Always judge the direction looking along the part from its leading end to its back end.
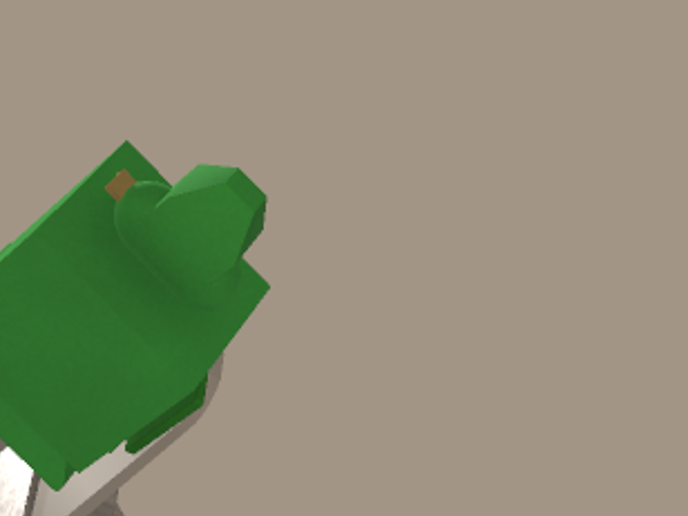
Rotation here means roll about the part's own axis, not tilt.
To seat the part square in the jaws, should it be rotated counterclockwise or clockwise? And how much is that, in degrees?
Counterclockwise, 24.2 degrees
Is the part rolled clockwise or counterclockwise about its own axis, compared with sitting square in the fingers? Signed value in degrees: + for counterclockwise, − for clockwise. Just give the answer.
-24.2
